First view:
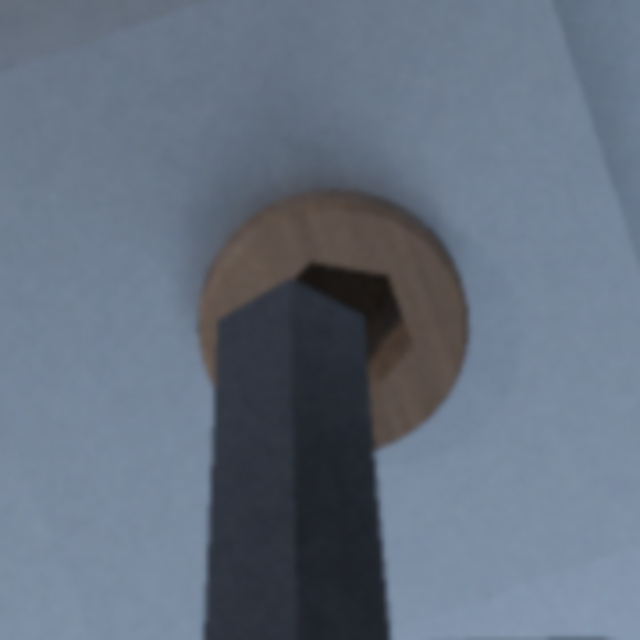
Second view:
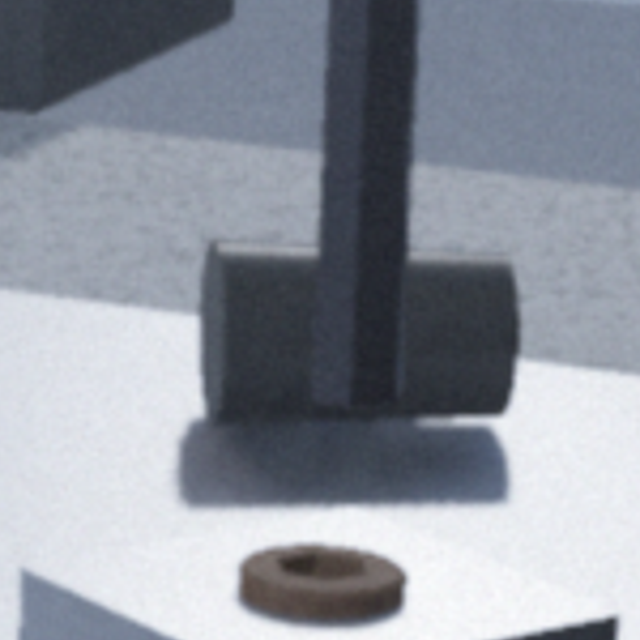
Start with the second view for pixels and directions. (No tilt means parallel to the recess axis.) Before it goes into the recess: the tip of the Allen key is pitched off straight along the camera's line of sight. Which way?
Toward the lens

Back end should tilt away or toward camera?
toward

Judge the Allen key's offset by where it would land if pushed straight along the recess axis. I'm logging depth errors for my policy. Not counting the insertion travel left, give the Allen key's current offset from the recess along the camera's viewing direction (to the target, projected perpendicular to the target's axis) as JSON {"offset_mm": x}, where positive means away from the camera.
{"offset_mm": 4}

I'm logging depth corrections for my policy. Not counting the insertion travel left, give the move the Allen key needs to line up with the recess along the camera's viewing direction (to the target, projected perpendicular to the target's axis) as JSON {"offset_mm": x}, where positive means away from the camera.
{"offset_mm": -4}

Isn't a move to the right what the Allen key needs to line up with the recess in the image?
No

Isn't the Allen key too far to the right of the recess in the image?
Yes
